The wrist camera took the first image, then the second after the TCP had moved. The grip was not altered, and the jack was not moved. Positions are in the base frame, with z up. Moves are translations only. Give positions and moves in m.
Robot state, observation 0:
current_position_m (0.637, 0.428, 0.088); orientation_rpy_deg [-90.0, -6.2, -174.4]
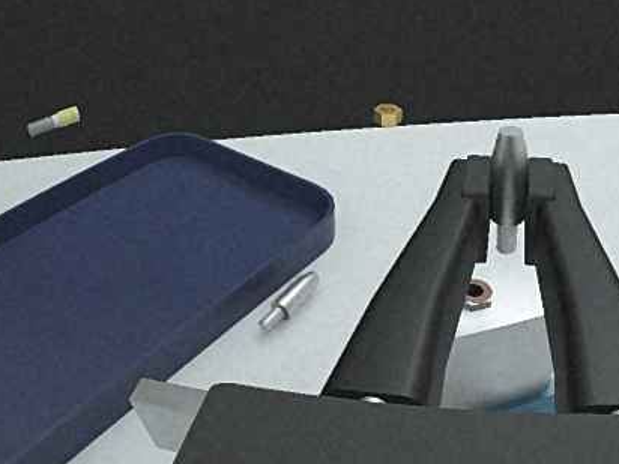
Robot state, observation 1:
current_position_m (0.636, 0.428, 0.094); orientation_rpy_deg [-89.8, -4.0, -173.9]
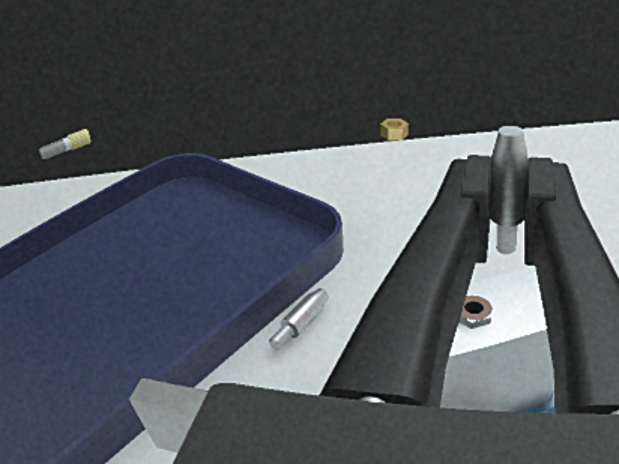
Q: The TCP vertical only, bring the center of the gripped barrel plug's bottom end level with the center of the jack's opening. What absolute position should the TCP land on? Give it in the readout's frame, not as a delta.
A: (0.636, 0.428, 0.073)
